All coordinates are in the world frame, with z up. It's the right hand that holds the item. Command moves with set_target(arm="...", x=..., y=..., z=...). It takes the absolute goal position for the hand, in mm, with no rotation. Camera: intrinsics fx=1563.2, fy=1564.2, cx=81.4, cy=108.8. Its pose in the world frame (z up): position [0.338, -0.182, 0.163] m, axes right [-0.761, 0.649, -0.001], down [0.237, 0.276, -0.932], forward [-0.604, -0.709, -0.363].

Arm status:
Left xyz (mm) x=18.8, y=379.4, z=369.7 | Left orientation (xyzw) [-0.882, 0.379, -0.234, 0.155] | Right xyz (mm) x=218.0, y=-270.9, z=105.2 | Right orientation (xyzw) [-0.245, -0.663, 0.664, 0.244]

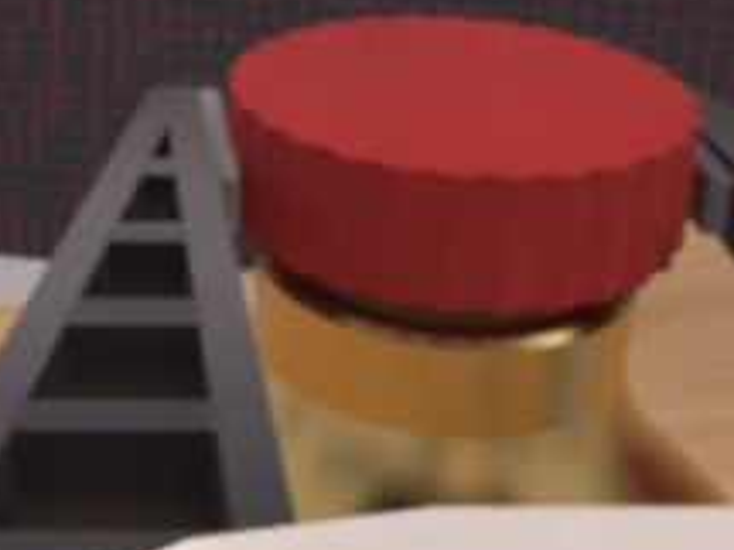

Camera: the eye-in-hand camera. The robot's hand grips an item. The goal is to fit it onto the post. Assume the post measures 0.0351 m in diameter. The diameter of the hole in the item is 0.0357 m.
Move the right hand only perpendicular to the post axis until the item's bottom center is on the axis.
set_target(arm="right", x=218.1, y=-270.8, z=105.2)
